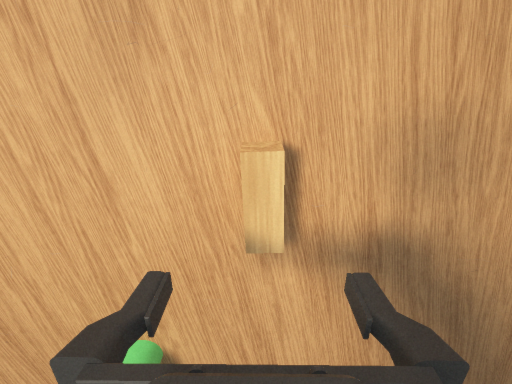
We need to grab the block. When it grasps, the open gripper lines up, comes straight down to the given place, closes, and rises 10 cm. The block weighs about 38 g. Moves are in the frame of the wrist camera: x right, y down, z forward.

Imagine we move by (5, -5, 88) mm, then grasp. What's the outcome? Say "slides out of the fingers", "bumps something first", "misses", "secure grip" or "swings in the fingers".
secure grip
